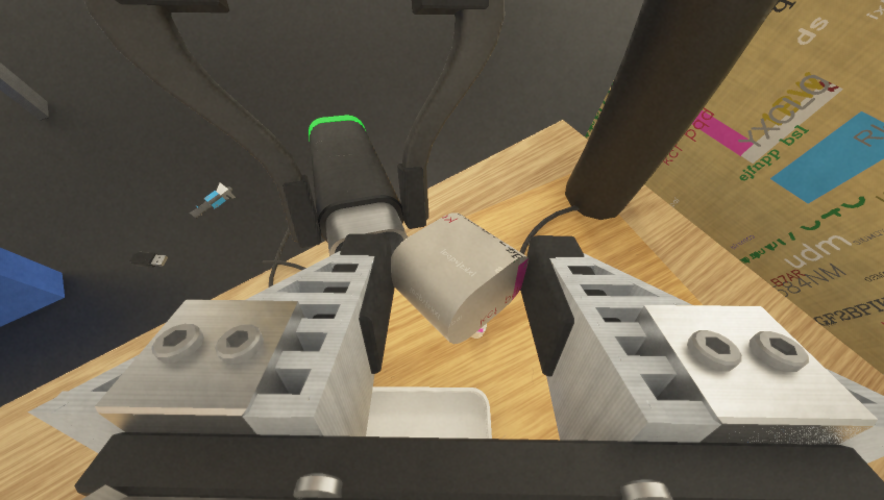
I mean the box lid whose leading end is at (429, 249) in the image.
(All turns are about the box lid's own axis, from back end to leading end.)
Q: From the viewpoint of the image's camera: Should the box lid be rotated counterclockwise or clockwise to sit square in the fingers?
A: Clockwise
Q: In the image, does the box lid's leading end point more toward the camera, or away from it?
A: Away
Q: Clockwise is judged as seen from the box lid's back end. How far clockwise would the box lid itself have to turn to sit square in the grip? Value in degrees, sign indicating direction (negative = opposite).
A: +4
